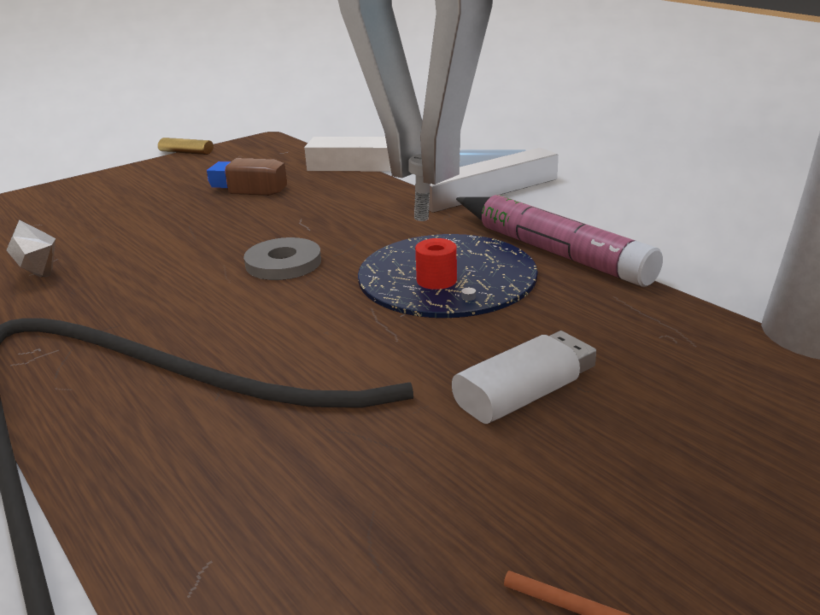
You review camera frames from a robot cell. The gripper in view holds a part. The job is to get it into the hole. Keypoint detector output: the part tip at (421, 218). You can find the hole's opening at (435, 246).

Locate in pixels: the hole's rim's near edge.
(436, 249)
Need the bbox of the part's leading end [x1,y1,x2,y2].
[414, 215, 428, 221]
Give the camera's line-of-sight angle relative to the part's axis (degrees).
64 degrees
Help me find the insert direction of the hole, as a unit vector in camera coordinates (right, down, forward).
[0.04, 0.88, 0.48]
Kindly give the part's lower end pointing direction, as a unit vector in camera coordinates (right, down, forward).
[-0.02, 0.84, 0.54]
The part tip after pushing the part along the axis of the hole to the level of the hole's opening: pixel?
(422, 244)
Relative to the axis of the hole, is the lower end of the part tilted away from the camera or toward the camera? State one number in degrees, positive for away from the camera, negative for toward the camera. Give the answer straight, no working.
+4
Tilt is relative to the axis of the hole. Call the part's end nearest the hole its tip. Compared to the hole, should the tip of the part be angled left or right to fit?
Right.
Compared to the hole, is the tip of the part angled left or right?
Left.
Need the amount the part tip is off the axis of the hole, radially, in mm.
5.8 mm
